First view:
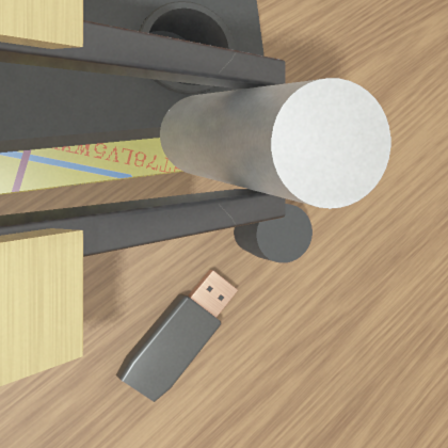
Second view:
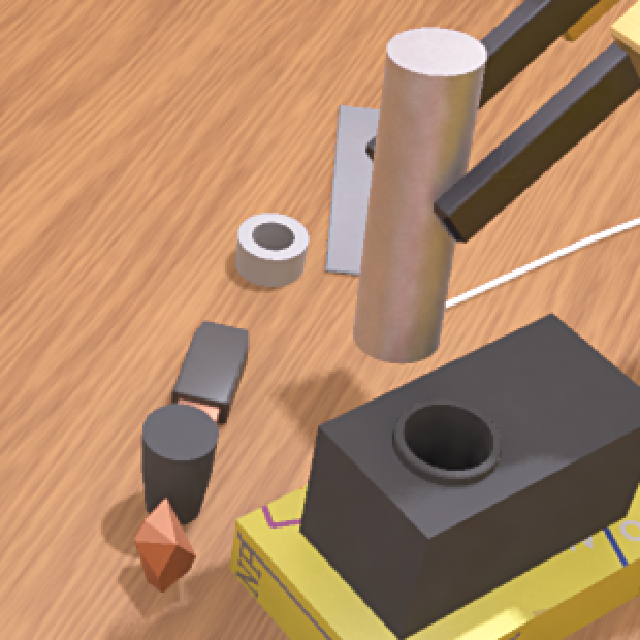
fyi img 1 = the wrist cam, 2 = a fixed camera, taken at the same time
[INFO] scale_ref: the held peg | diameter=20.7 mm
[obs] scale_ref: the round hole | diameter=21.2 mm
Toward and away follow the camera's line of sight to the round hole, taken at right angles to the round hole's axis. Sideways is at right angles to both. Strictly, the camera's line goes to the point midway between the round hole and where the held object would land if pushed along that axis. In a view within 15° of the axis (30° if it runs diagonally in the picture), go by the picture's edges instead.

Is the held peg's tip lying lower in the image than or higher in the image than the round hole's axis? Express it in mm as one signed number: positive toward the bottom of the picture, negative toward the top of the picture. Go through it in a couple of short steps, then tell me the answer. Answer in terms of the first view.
Leading end at (203,134), round hole at (189,46)
Gap along the axis ≈ 10.7 mm
Pushed straight in, it lands at (191,138)
Its miss has a component of 82.5 px toward the bottom of the picture
Scale that way ≈ 3.82 px/mm
Offset = 82.5 / 3.82 = 21.6 mm
Answer: 21.6

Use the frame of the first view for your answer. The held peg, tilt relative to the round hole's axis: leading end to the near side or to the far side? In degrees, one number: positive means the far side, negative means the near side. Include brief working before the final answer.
Leading end at (203,134)
50 mm back along its center line: (273,139)
If it were straight, that would be at (279,110)
The difference has a component of 19.2 px to the near side
At about 4.9 px/mm, that's 19.2 / 4.9 = 3.9 mm
Its rear end leans asin(3.9 / 50) = 4° that way, so its leading end points to the far side
Answer: 4

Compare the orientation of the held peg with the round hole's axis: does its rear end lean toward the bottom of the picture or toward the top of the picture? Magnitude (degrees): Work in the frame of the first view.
Down, 5°

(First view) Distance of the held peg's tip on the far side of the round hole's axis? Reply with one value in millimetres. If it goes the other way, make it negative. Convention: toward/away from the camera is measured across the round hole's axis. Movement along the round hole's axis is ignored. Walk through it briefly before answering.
The first view: leading end at (203,134), round hole at (189,46)
The second view: leading end at (396,336), round hole at (448,437)
Let g be the gap along the axis, d the offset away from the first view's camera, and s the offset downward in the first view
s ≈ 21.6 mm
In the first view it looks -11.9 mm out along the axis: 0.34 g + 0.93 d - 0.16 s = -11.9
In the second view it looks 20.2 mm out along the axis: 0.69 g - 0.7 d + 0.17 s = 20.2
Solving: g = 10.8 mm, d = -13.0 mm
Answer: -13.0
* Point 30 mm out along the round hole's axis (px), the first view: (225,20)
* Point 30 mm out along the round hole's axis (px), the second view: (472,347)
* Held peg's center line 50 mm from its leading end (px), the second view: (421,159)
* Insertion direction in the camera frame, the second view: [0.00, 0.68, 0.73]
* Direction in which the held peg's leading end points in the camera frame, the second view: [0.03, 0.76, 0.65]
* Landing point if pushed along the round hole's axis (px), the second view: (389,367)

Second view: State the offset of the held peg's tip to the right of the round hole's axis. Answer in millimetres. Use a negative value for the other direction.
-17.4
